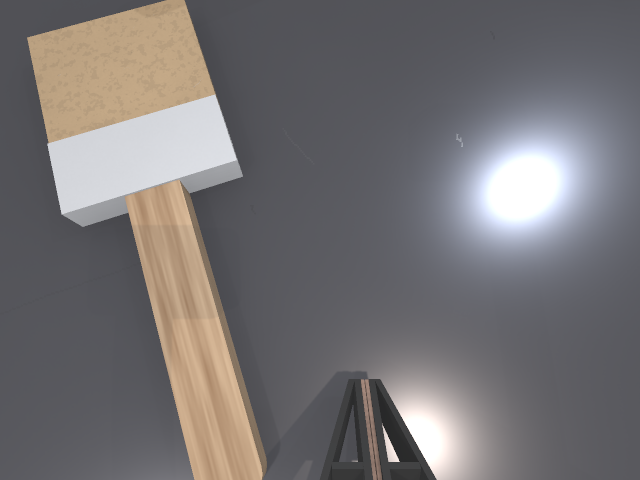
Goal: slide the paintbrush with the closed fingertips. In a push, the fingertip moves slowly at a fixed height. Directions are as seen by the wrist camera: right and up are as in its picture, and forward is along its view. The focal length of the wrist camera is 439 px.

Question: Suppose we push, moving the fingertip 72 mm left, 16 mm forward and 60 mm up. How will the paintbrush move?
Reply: It slides, and turns clockwise by about 20° (seen from above).
